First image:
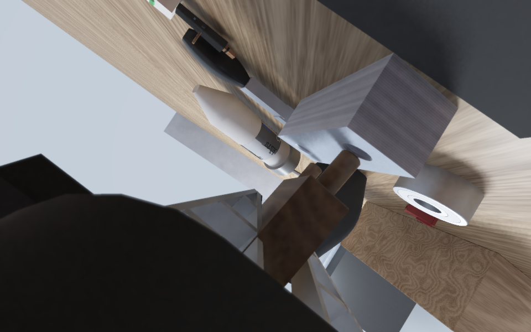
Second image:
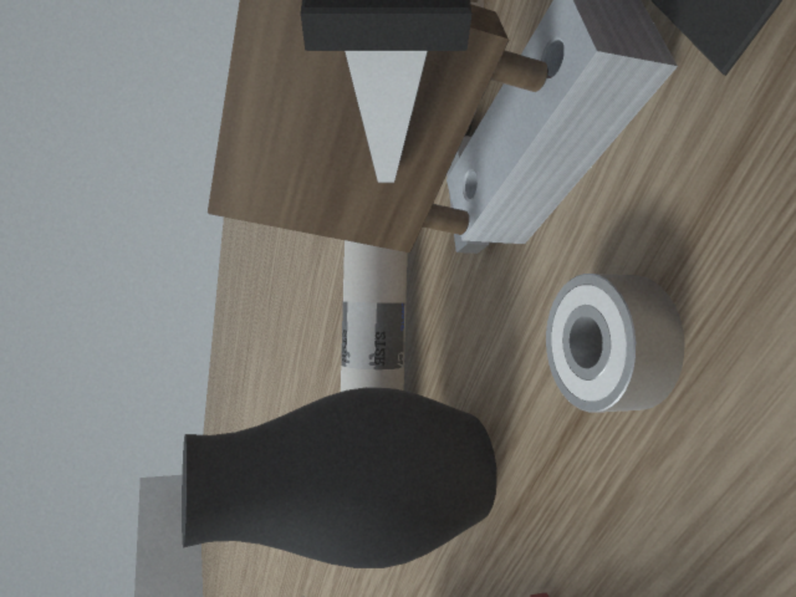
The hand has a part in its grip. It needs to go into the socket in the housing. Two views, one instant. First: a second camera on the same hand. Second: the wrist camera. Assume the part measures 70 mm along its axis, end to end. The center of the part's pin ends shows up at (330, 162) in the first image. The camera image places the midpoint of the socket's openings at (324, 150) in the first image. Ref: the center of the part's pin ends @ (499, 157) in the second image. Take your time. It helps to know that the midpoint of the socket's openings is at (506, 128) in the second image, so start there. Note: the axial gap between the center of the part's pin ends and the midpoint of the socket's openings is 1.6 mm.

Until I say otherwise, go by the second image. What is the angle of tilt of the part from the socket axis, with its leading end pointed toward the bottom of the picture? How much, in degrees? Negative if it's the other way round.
+7
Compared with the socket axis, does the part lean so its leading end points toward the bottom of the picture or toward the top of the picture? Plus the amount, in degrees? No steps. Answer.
down, 7°
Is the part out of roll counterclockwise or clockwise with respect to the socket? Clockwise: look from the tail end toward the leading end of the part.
counterclockwise
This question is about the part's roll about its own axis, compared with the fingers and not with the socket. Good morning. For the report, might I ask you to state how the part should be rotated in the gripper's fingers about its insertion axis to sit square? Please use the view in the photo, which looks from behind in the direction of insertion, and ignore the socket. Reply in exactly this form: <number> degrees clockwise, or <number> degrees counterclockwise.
12 degrees clockwise
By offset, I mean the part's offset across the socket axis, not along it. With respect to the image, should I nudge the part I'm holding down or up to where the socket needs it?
up
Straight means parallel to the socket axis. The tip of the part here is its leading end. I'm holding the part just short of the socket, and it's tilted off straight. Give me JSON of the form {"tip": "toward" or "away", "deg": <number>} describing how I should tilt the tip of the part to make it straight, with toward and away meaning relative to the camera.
{"tip": "away", "deg": 6}
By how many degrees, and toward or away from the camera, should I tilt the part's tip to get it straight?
6 degrees, away from the camera.
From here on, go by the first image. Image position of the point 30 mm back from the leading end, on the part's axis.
(280, 220)
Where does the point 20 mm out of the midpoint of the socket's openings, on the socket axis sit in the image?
(295, 195)
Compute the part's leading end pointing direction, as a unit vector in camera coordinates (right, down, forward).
[0.67, -0.74, 0.08]
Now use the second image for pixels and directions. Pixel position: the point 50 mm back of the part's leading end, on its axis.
(311, 111)
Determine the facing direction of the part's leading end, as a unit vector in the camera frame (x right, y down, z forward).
[0.95, 0.17, 0.26]
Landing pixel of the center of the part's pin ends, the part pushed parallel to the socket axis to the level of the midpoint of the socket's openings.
(505, 158)
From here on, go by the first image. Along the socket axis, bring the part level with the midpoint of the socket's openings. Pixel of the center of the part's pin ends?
(332, 159)
